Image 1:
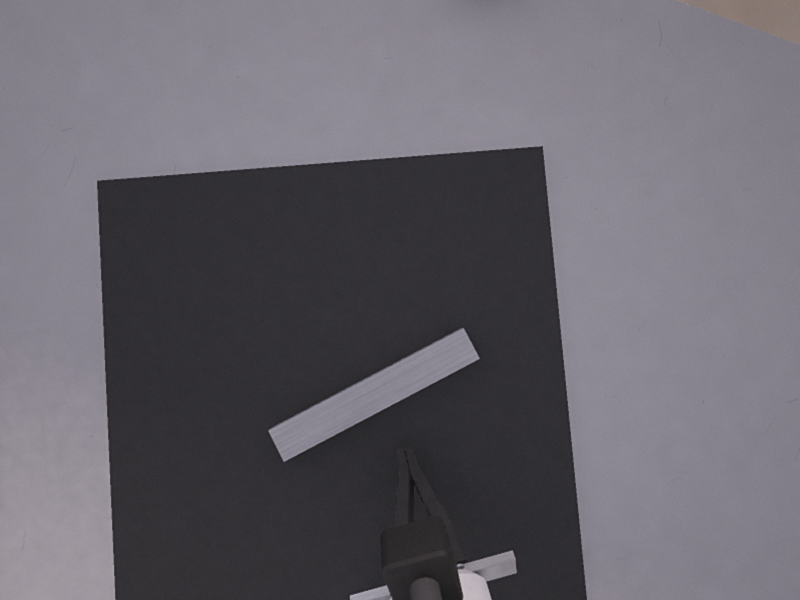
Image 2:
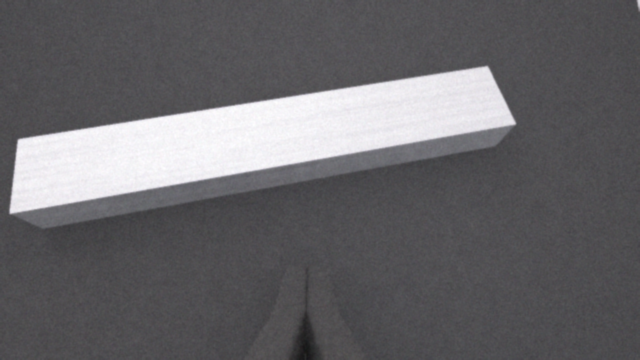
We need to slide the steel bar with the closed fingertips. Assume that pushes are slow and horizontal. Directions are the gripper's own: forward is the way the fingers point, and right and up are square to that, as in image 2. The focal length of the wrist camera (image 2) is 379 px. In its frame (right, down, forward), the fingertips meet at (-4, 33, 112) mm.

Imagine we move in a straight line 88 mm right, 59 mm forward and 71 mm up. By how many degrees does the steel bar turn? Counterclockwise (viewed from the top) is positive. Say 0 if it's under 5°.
13

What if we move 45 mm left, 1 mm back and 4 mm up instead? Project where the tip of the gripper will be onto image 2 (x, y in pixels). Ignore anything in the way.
(149, 281)
